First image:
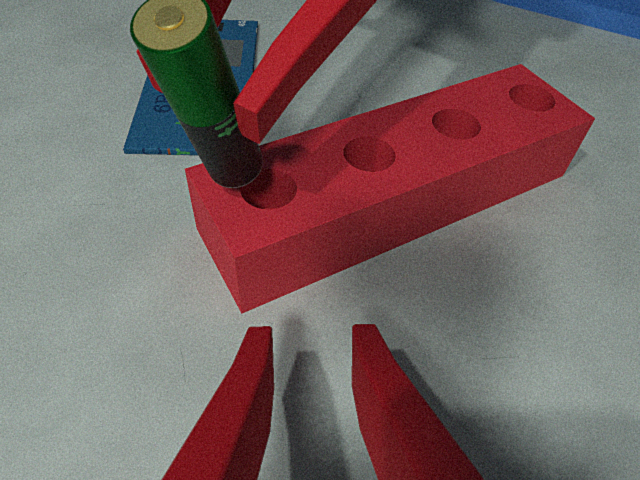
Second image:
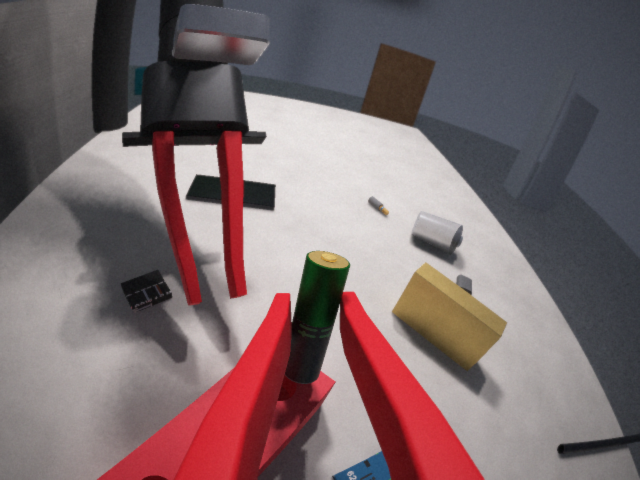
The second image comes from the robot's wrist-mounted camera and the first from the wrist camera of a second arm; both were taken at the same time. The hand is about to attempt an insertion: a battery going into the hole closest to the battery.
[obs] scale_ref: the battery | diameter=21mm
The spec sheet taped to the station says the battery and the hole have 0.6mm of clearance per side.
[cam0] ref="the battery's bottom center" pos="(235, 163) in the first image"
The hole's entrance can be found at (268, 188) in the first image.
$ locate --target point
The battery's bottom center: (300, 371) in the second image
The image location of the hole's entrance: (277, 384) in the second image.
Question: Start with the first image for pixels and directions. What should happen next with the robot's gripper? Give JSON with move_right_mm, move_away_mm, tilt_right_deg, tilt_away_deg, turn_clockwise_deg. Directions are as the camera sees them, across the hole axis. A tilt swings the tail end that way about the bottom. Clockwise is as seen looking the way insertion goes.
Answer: {"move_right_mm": 11.9, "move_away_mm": -2.6, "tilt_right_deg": 10, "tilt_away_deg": 16, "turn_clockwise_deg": 0}
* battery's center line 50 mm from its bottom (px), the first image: (194, 73)
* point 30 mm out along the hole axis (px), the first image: (266, 127)
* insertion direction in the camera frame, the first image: [-0.05, 0.63, 0.77]
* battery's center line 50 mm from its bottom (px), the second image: (319, 296)
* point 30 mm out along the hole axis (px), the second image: (285, 358)
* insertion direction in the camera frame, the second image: [-0.23, 0.77, 0.60]
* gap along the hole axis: 11.3 mm
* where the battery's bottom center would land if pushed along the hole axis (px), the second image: (297, 380)
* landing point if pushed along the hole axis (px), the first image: (237, 185)
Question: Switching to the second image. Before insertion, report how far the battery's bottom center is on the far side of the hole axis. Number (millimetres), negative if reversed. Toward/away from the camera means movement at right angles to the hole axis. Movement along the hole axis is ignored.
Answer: 6.9
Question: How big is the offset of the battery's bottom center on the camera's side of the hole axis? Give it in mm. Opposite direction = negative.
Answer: -6.9
